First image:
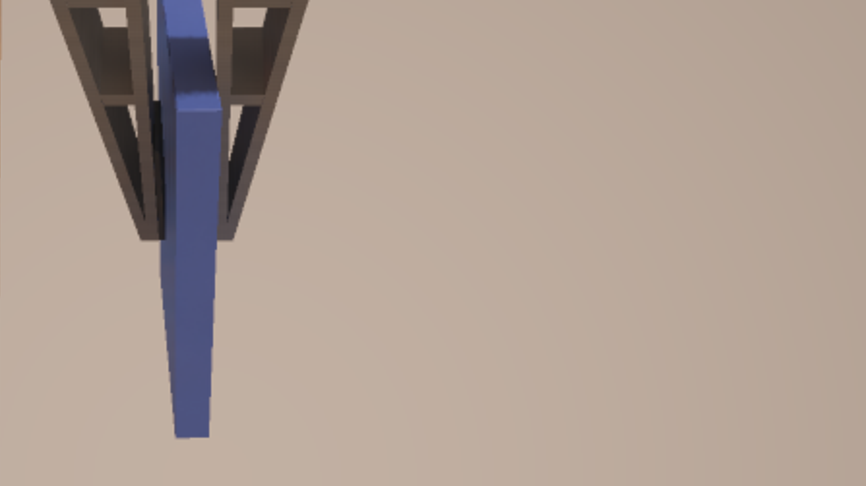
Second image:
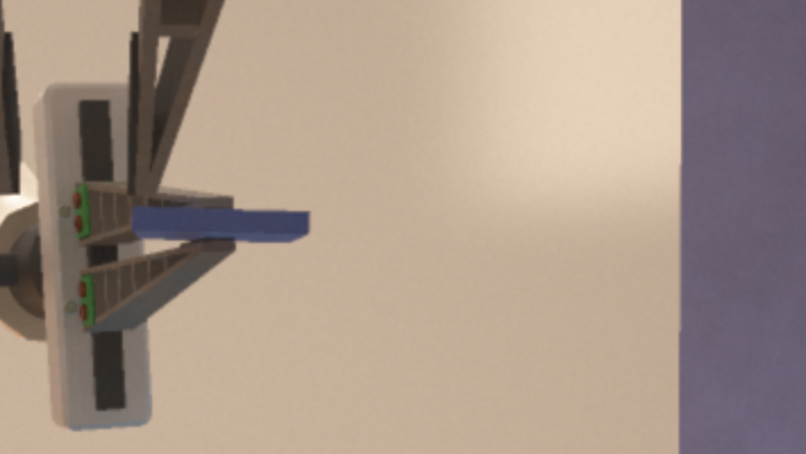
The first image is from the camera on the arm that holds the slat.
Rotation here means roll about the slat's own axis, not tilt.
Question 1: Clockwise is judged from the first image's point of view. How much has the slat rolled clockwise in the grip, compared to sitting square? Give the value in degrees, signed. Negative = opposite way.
-5

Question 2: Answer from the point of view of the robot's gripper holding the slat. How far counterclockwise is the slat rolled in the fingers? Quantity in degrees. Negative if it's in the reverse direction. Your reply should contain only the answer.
+5

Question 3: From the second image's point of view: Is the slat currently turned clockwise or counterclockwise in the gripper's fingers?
clockwise
